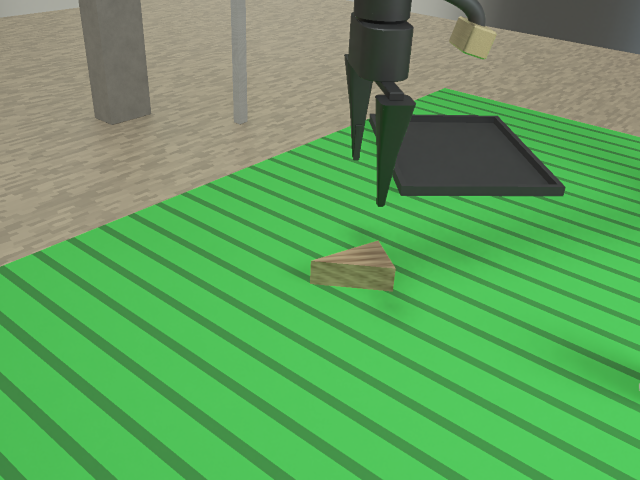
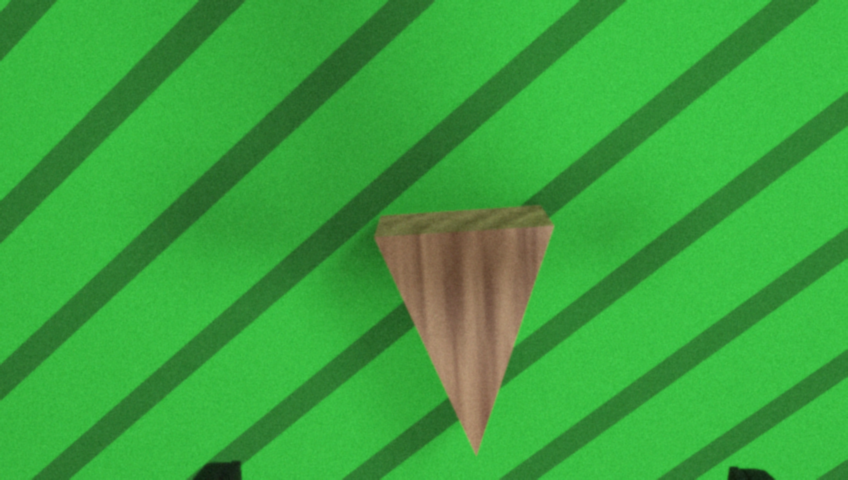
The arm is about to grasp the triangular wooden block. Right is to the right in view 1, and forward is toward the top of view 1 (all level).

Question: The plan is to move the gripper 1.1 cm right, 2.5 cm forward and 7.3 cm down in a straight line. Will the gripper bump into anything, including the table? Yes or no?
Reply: No
